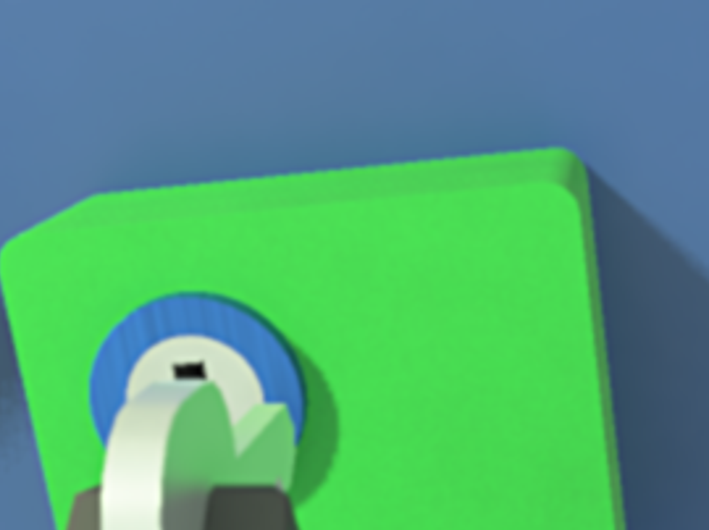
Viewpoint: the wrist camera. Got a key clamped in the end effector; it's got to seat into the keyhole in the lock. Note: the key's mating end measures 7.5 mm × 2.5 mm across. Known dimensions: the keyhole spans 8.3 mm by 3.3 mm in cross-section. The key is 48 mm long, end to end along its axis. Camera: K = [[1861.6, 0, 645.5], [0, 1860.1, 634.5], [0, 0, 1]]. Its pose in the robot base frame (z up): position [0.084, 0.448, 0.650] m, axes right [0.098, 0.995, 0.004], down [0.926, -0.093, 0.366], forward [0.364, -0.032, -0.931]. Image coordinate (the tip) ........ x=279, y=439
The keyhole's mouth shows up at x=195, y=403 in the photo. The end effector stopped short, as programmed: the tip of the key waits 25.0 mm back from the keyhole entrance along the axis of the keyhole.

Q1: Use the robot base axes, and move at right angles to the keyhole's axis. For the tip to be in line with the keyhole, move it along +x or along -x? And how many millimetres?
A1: 1.9 mm +x

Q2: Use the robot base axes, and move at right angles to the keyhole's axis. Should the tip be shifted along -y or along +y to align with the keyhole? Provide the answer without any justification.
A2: -y

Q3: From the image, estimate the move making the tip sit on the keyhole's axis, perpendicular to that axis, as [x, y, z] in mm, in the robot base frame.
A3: [1.9, -13.3, 0.0]

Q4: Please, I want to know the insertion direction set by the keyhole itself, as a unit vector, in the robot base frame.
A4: [0.00, 0.00, -1.00]

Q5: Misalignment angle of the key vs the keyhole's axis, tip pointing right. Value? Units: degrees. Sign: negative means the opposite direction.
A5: 0

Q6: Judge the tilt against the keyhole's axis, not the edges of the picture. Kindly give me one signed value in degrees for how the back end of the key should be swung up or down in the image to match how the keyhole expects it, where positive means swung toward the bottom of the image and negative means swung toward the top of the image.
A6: +3°

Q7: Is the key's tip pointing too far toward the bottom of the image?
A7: Yes

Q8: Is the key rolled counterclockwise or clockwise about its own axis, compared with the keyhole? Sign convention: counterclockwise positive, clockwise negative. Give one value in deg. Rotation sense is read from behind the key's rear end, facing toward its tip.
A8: -6

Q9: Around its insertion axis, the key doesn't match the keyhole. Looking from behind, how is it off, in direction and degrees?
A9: Clockwise by 6°

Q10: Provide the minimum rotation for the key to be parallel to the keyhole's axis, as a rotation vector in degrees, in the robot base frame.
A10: [0, 3, 0]

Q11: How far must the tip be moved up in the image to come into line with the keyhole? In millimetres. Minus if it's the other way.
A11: -3.2

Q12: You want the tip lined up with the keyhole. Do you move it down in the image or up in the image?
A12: down

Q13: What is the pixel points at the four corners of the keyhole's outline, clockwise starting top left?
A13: x=171, y=364, x=204, y=360, x=219, y=442, x=187, y=445

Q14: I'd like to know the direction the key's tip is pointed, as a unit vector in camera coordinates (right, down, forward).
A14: [0.00, -0.32, 0.95]

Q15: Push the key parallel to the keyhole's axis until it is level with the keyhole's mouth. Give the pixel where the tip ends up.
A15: x=324, y=372

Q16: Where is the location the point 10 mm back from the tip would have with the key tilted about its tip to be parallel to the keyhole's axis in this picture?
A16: x=257, y=472

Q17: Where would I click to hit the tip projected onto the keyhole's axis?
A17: x=132, y=474
